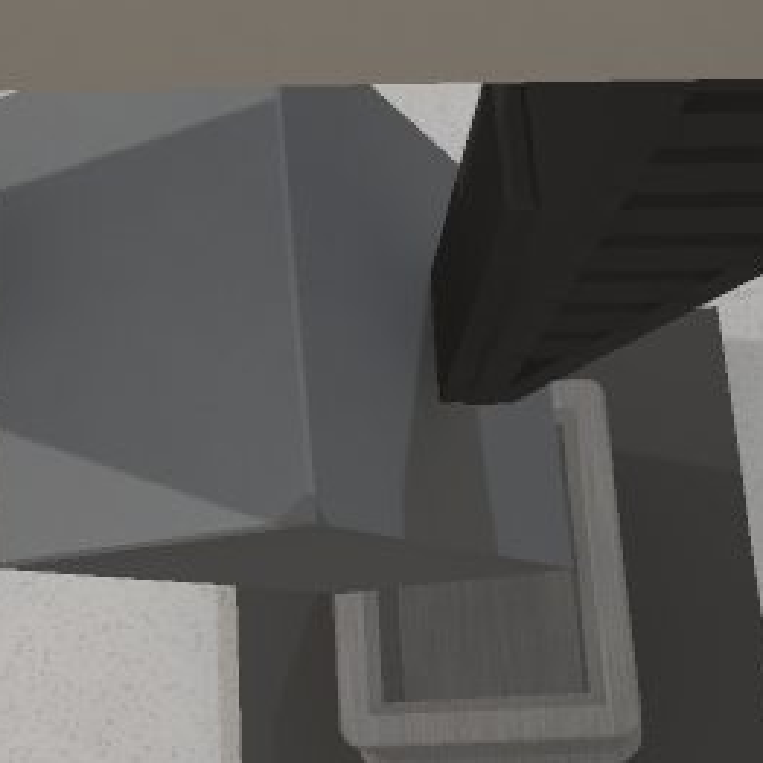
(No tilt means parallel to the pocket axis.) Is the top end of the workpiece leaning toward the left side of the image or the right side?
Left side

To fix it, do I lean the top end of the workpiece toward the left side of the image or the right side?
Right side

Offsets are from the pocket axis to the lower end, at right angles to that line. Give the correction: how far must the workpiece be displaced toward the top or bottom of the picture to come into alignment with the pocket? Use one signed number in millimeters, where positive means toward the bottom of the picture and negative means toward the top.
+7.9 mm

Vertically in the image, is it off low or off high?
High

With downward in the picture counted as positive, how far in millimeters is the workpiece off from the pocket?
-7.9 mm

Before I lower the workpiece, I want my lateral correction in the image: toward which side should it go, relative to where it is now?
The right.

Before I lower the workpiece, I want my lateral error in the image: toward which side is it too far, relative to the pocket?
The left.

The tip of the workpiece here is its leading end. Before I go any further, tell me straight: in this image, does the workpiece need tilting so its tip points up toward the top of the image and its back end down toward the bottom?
No

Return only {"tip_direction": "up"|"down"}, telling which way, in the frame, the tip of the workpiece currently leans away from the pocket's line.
{"tip_direction": "up"}
